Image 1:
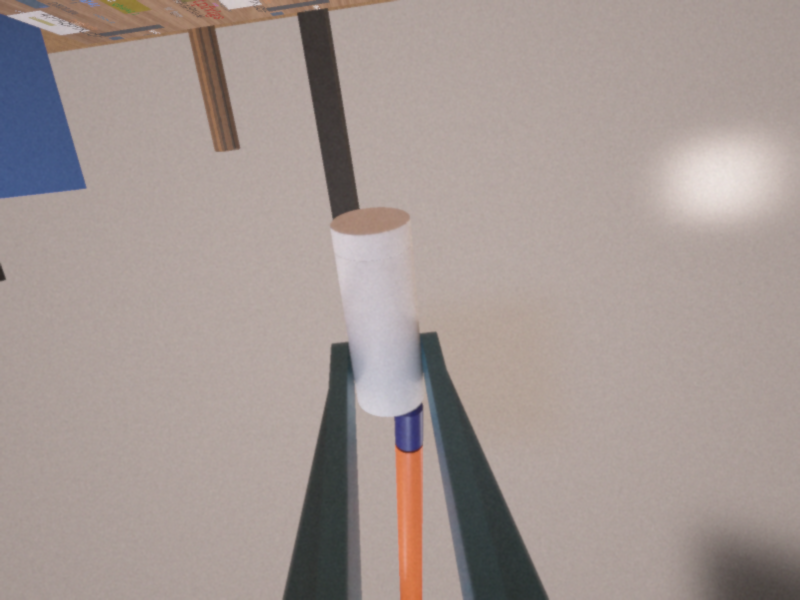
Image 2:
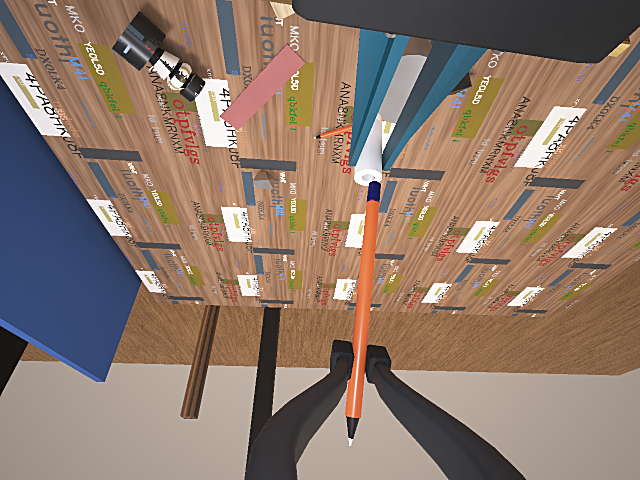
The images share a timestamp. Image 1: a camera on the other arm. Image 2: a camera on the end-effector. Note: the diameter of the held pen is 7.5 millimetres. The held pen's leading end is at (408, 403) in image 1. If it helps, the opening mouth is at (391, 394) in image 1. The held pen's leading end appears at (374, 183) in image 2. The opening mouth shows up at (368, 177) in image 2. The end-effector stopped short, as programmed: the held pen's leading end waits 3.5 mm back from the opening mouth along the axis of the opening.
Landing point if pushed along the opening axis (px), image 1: (407, 392)
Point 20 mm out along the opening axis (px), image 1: (398, 454)
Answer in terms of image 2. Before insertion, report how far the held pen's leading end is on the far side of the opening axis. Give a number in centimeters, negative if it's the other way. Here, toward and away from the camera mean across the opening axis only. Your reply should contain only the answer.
0.1
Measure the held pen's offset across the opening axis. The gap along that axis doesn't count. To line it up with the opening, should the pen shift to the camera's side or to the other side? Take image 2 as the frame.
the camera's side
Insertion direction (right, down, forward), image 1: [-0.09, -0.88, -0.47]
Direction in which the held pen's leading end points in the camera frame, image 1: [-0.02, -0.86, -0.52]
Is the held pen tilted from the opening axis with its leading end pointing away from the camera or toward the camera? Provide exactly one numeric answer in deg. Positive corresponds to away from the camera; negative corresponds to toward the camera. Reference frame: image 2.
-2
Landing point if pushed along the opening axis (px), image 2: (374, 178)
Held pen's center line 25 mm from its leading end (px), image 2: (371, 221)
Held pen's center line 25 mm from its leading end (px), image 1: (409, 472)
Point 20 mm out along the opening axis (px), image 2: (367, 206)
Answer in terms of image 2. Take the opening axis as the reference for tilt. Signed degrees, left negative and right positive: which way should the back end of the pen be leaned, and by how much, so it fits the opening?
+4°
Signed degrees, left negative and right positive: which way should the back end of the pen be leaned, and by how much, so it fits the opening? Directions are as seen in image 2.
+4°
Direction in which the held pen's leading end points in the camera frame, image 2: [0.13, -0.92, 0.36]
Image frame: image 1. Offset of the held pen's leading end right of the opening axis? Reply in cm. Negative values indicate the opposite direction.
0.4
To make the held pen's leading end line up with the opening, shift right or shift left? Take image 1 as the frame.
Left
